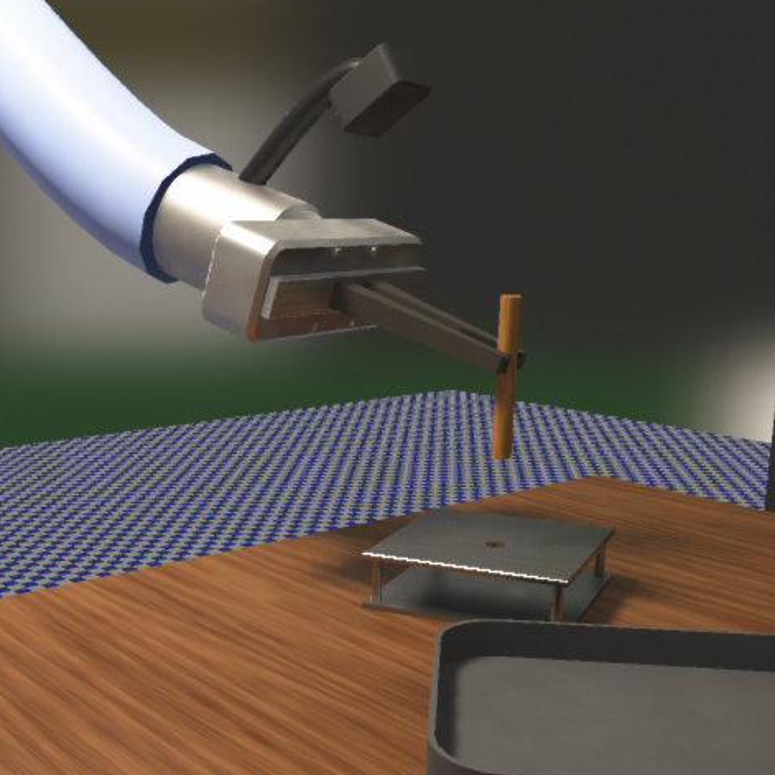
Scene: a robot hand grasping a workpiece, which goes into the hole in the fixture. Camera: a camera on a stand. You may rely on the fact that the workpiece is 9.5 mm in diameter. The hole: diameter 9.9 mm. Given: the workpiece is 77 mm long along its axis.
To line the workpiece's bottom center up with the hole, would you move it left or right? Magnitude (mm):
Left, 0.6 mm
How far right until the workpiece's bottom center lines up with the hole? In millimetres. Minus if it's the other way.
-0.6
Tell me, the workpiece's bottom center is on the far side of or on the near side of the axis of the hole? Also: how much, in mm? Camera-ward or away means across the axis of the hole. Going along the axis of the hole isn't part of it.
Can't tell exactly from this view: probably between 6.0 mm to the near side and 6.0 mm to the far side. I'd look again from closer, or from another side.
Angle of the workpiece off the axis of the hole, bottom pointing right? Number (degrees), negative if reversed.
-0.8
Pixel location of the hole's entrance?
(495, 544)
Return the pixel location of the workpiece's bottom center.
(501, 457)
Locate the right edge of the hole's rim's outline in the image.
(505, 545)
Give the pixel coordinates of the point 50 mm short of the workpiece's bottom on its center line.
(507, 353)
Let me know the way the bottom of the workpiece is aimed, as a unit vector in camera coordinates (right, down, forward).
[0.00, 0.95, 0.30]
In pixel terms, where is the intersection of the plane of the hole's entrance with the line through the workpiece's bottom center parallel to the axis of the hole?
(496, 544)
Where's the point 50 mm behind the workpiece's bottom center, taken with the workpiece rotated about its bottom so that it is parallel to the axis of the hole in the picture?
(506, 352)
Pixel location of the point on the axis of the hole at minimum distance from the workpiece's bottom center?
(499, 456)
